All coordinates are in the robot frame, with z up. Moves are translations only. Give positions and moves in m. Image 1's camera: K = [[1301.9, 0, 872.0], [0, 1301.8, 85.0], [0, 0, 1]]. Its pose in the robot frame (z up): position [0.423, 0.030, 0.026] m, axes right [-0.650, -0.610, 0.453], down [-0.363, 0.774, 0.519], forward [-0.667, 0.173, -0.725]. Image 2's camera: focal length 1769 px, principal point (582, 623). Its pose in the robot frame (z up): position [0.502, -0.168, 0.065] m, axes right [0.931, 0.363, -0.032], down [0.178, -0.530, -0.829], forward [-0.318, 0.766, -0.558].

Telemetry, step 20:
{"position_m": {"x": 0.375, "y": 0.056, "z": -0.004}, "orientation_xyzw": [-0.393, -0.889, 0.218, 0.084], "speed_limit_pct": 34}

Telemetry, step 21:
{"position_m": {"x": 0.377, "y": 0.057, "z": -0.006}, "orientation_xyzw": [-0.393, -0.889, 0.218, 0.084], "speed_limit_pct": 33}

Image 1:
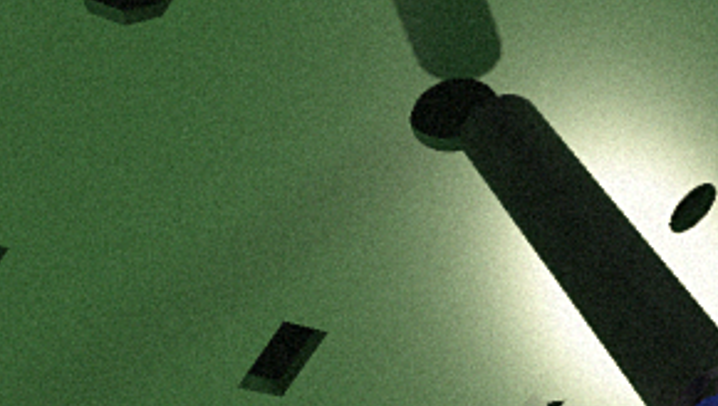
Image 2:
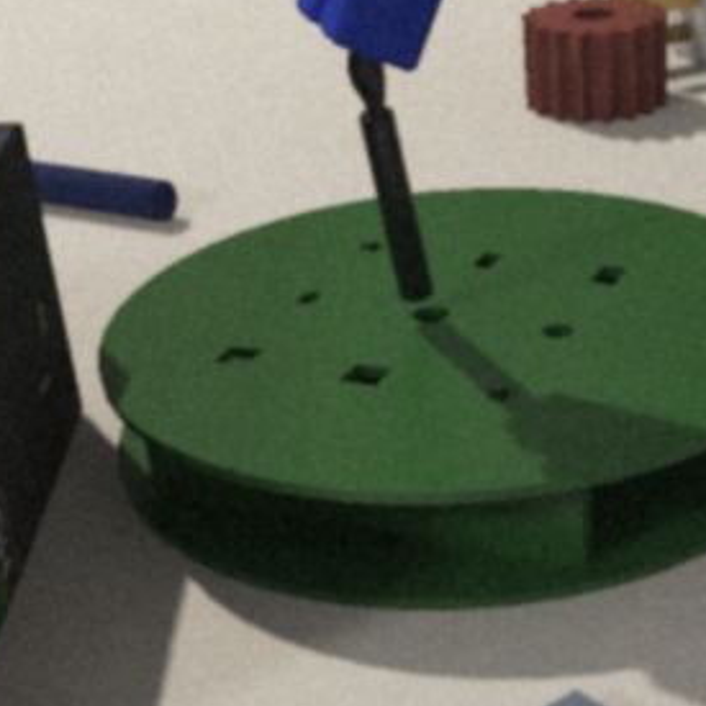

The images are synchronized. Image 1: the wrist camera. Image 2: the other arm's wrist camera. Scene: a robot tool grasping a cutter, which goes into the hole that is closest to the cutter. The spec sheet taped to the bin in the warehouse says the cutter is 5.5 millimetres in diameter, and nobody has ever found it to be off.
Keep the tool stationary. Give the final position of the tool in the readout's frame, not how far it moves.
{"x": 0.377, "y": 0.057, "z": -0.006}
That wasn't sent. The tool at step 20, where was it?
{"x": 0.375, "y": 0.056, "z": -0.004}
